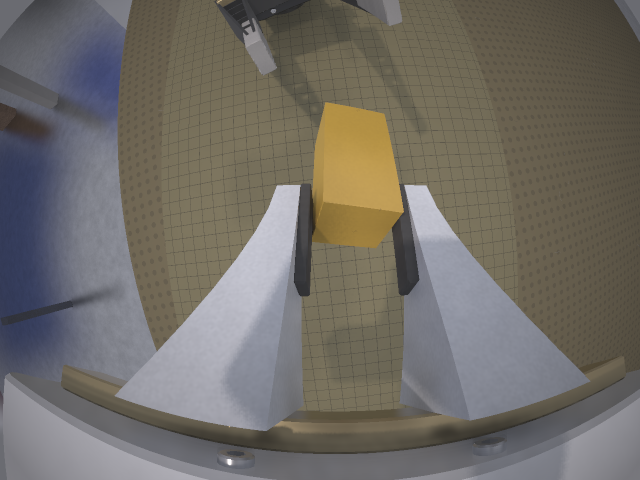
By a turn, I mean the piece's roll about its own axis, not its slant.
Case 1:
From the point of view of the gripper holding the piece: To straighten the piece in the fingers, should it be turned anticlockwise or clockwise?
Anticlockwise
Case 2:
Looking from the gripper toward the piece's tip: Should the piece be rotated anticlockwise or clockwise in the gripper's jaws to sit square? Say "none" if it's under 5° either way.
Anticlockwise
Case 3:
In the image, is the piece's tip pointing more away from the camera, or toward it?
Away
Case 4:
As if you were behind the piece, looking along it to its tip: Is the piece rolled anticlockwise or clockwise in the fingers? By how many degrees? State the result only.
Clockwise, 13°
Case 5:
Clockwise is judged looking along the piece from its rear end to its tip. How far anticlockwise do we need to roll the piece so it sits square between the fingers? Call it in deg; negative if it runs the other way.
13
